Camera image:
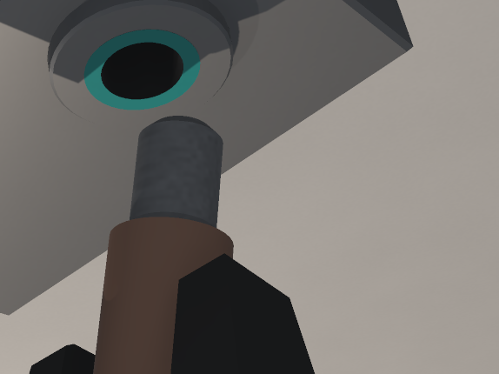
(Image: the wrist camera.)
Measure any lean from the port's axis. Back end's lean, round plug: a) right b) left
b
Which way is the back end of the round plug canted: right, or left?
It's canted left.
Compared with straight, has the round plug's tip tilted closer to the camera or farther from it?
Closer to the camera.
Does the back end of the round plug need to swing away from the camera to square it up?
No
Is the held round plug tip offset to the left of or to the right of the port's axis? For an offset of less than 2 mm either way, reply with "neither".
right
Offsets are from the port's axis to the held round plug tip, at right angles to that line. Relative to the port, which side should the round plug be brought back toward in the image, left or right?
Left
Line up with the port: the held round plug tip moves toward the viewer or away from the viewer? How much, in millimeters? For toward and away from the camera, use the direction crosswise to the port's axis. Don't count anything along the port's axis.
away, 1.1 mm
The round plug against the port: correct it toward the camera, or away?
away
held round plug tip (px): (181, 130)
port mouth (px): (142, 71)
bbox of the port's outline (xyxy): [101, 41, 183, 99]
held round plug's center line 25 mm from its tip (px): (162, 336)
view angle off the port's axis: 49°
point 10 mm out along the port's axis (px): (153, 136)
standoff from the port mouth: 10.8 mm
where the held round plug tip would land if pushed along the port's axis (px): (168, 60)
